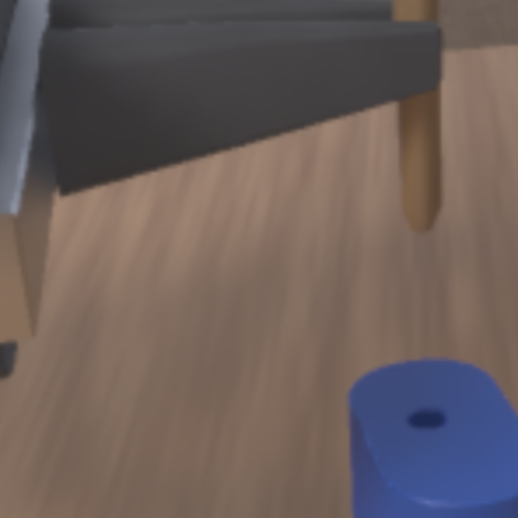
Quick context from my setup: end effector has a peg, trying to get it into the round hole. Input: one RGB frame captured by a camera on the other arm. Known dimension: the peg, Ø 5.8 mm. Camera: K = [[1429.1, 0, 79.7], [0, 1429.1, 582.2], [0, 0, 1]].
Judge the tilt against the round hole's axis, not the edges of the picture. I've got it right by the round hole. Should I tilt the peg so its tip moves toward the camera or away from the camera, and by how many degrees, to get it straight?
Tip toward the camera, 7°

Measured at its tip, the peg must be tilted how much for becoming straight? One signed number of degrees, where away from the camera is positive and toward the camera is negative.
-7°
